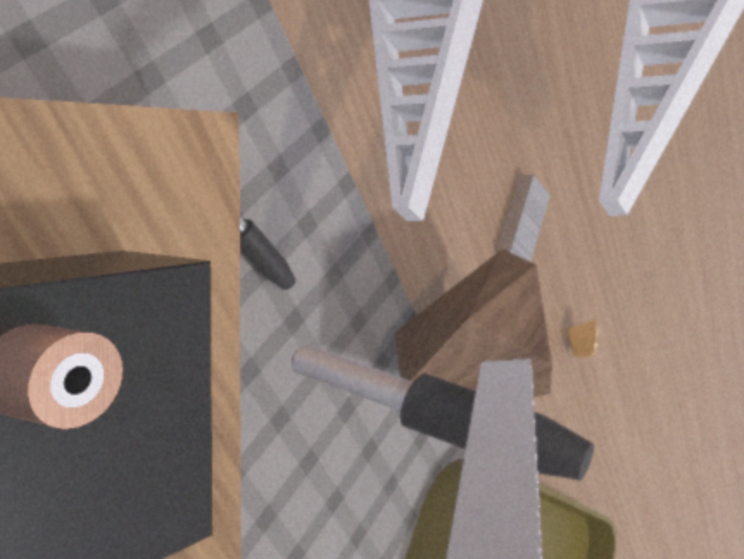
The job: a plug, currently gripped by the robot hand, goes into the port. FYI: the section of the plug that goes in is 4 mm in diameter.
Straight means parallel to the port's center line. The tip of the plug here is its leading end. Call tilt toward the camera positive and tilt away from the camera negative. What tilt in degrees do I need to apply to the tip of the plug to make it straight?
-11°
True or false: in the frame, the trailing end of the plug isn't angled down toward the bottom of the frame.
False
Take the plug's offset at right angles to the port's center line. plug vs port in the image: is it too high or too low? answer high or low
high
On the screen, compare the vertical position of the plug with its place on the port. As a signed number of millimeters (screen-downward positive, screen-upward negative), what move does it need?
+8.5 mm
